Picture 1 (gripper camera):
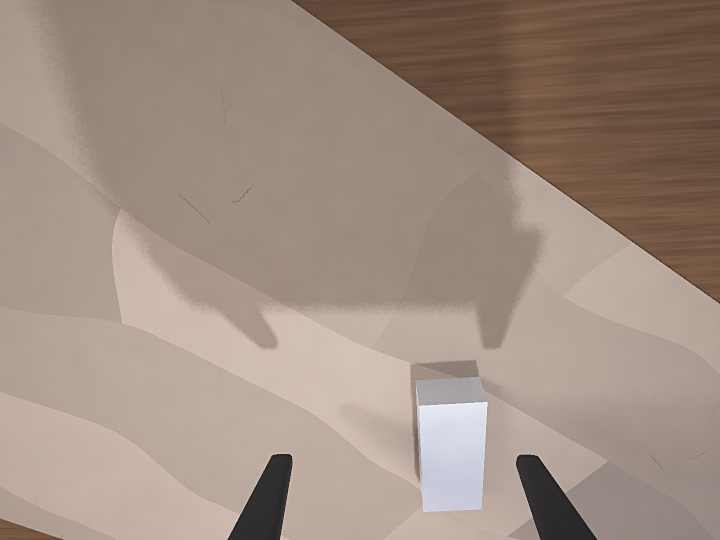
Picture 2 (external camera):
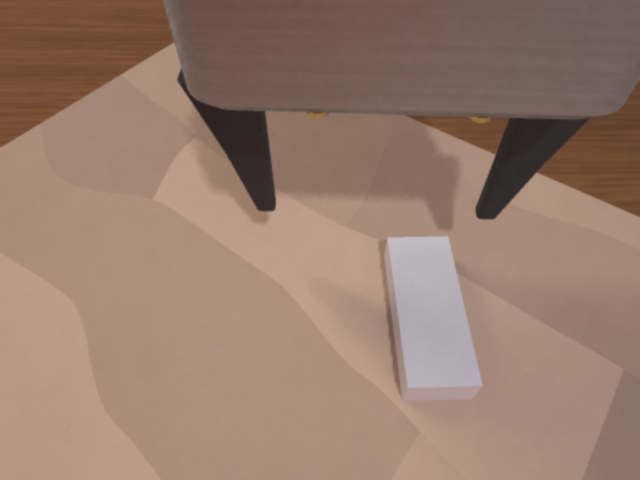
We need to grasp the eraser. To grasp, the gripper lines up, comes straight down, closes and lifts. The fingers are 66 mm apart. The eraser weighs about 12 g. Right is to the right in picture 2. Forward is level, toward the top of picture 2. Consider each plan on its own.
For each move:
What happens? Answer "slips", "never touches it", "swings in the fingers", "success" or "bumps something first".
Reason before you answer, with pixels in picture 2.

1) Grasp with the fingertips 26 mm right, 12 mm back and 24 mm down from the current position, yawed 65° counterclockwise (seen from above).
Open fingertips: [410, 356] and [472, 215]
Their height above the table: 7 mm
Way in: a finger hits the eraser at [411, 366].
Answer: bumps something first

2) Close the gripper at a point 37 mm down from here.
Open fingertips: [283, 266] and [451, 273]
Their height above the table: -6 mm
Way in: a finger hits the table at [456, 269].
Answer: bumps something first

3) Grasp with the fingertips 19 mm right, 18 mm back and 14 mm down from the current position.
Open fingertips: [332, 274] and [533, 282]
Their height above the table: 17 mm
Way in: clear.
Between the pads: nothing. They close 5 mm short of it.
Answer: never touches it
